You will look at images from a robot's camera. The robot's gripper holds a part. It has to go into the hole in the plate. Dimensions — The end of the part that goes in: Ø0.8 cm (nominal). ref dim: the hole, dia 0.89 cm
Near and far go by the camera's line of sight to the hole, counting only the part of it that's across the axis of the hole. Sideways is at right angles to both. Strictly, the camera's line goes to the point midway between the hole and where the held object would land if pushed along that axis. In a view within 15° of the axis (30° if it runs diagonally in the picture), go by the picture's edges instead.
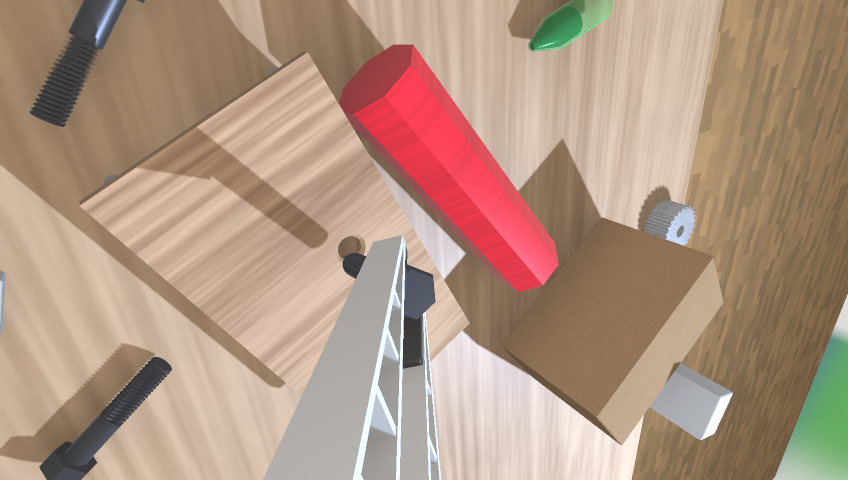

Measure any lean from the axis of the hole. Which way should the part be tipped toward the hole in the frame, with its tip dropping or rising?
rising

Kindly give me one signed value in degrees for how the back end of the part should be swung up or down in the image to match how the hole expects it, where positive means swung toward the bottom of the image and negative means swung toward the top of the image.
+5°

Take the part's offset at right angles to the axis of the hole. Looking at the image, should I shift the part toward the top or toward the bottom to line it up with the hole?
Shift it toward the top of the image.

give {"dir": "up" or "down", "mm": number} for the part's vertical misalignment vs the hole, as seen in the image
{"dir": "down", "mm": 3.3}

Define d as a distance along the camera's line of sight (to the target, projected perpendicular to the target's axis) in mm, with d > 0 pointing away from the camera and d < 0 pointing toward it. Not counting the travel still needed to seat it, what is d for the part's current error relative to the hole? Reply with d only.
-1.4

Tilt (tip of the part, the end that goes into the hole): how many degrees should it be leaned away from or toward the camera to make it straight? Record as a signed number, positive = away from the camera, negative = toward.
-15°
